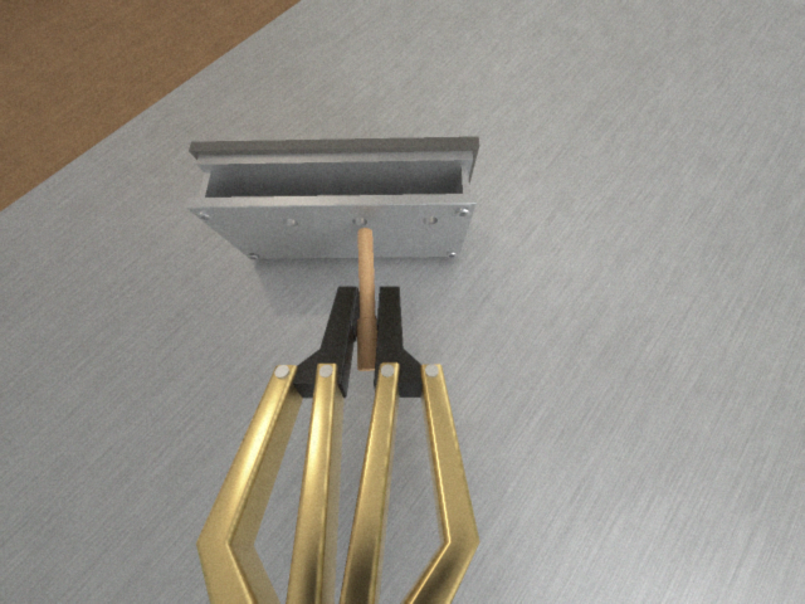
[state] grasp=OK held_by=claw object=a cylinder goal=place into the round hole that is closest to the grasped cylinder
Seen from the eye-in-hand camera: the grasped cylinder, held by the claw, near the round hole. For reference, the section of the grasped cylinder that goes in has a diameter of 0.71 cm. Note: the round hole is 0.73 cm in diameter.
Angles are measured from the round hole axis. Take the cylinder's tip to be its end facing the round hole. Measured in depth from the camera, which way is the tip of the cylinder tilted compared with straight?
Away from the camera
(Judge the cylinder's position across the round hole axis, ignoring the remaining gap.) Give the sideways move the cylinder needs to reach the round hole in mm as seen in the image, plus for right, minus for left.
-3 mm
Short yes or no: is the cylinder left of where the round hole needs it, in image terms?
No
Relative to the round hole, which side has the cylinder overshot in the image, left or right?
Right
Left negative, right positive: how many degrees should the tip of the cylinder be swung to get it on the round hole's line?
4°
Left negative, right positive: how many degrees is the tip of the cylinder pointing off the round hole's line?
-4°
